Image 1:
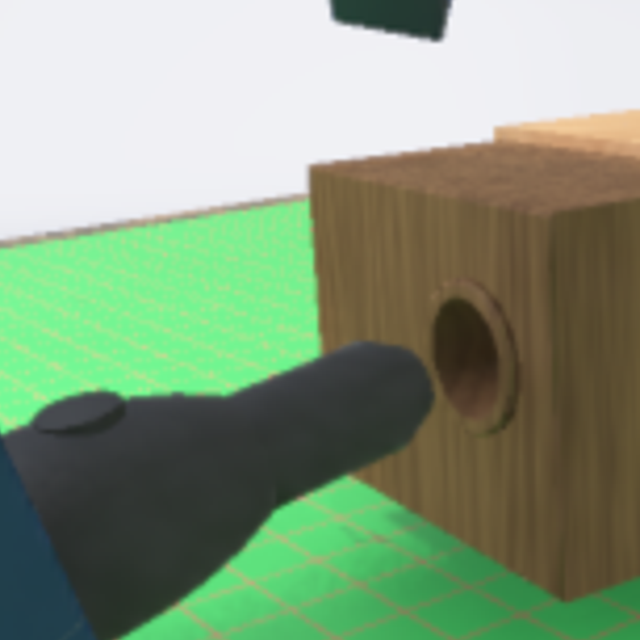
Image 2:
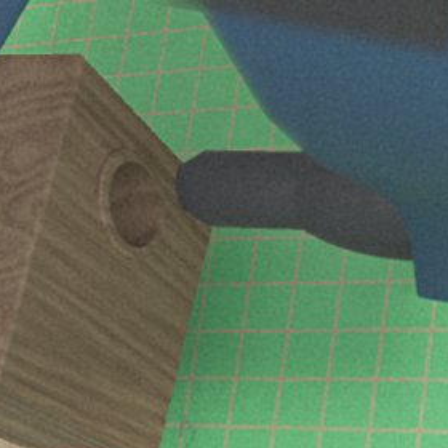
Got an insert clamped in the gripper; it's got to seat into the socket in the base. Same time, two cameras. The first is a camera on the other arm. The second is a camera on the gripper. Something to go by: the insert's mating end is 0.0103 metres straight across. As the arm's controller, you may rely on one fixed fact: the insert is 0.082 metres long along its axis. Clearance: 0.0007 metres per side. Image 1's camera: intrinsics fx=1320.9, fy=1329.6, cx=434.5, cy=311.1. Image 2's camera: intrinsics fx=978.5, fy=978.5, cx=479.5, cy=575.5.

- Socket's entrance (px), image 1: (464, 358)
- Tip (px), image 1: (411, 381)
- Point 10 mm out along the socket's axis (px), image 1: (372, 379)
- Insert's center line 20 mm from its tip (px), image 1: (216, 467)
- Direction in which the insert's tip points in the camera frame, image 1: [0.78, -0.32, 0.54]
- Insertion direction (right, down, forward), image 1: [0.85, -0.17, 0.51]
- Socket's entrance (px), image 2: (135, 205)
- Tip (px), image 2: (185, 188)
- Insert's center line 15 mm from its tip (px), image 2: (287, 191)
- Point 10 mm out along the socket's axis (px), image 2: (195, 207)
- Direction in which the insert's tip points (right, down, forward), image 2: [-0.99, -0.08, 0.13]
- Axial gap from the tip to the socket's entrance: 7.6 mm
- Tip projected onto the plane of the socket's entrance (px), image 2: (140, 186)
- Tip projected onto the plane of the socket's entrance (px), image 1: (481, 365)
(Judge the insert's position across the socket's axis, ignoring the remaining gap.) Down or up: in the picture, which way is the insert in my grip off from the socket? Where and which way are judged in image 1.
down
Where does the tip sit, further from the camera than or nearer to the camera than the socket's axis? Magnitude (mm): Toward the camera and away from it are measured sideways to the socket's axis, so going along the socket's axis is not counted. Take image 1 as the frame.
2.7 mm nearer
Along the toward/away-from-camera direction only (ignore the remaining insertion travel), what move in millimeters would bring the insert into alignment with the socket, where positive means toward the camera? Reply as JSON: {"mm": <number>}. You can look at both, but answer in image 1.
{"mm": -2.7}
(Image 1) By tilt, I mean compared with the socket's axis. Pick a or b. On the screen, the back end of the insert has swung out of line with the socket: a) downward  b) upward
a
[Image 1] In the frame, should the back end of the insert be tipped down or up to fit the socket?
up
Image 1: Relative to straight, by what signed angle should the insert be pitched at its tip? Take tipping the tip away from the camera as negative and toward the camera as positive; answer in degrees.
+2°
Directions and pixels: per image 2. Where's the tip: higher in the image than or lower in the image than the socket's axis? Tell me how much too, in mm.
2.5 mm higher
